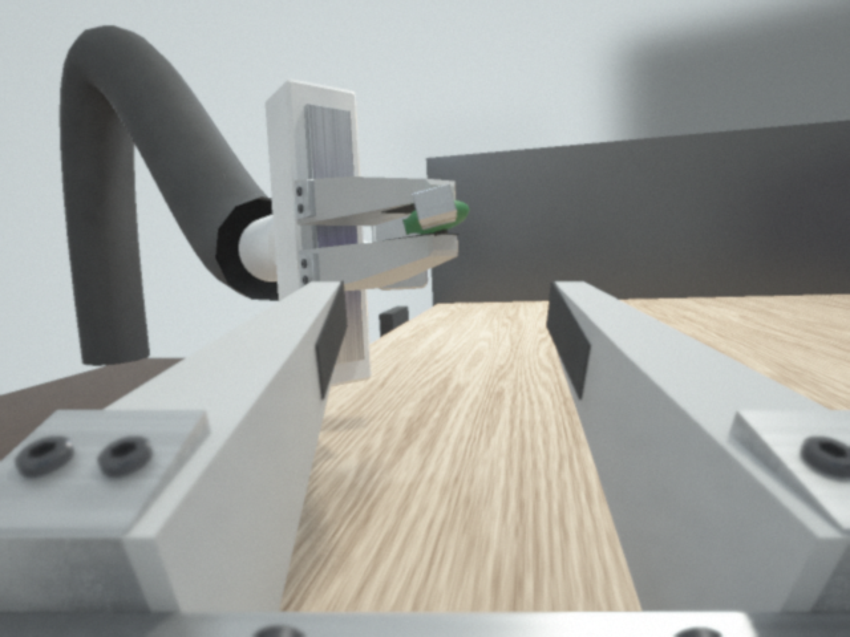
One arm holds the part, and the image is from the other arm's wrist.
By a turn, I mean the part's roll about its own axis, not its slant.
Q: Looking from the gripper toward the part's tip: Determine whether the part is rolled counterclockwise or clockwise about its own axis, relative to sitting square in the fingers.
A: Clockwise
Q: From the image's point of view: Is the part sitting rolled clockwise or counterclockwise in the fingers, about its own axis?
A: Counterclockwise
